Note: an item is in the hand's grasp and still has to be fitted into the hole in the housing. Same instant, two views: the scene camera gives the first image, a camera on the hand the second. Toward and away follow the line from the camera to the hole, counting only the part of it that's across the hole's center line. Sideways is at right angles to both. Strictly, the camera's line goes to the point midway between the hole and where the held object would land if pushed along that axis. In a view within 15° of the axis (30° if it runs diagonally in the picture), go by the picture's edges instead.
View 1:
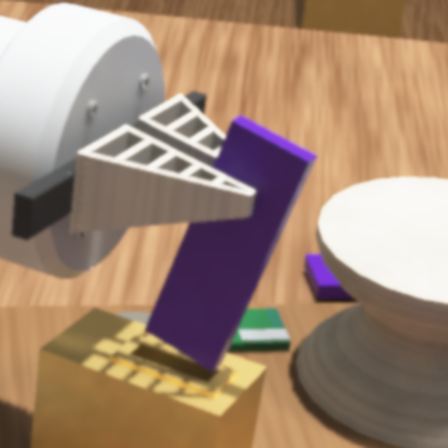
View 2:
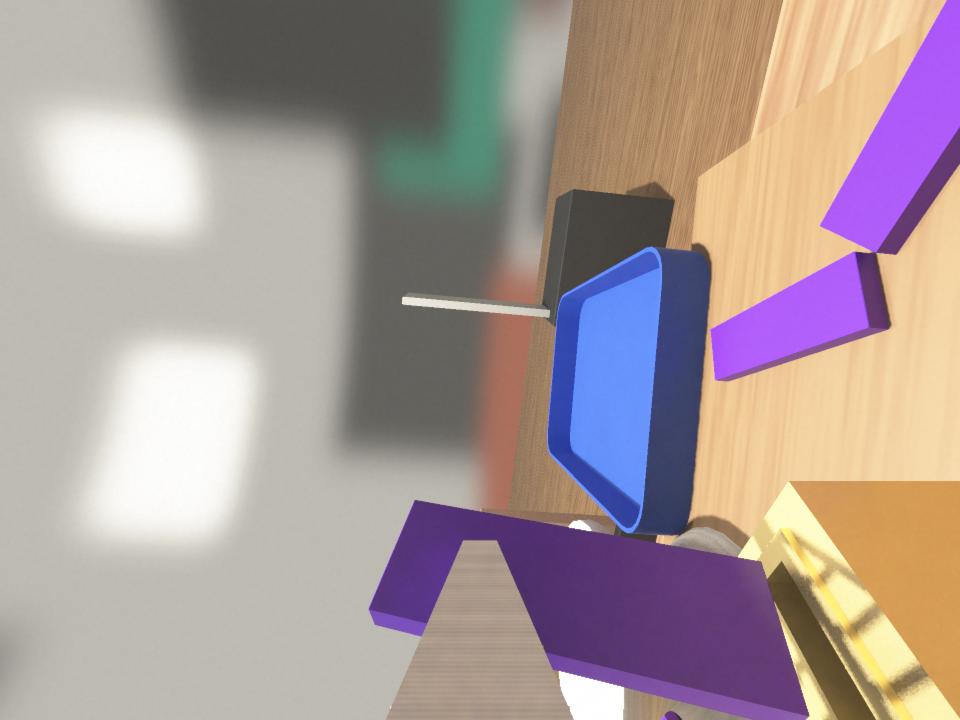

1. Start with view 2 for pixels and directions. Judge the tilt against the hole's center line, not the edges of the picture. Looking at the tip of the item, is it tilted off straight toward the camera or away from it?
Toward
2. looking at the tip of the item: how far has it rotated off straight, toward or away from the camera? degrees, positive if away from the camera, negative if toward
-7°
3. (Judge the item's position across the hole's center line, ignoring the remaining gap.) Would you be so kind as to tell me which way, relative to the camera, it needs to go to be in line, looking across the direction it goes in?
Toward the camera
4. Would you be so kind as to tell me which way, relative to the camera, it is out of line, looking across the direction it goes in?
Away from the camera
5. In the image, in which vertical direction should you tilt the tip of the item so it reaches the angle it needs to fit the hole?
Up
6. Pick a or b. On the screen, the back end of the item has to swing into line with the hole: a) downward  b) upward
a
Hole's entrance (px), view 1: (174, 362)
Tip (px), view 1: (182, 347)
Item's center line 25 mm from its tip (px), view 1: (210, 283)
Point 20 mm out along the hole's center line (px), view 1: (181, 307)
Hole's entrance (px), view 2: (816, 648)
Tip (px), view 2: (776, 636)
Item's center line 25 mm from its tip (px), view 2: (636, 607)
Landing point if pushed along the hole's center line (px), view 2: (808, 636)
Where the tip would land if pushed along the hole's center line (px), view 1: (180, 364)
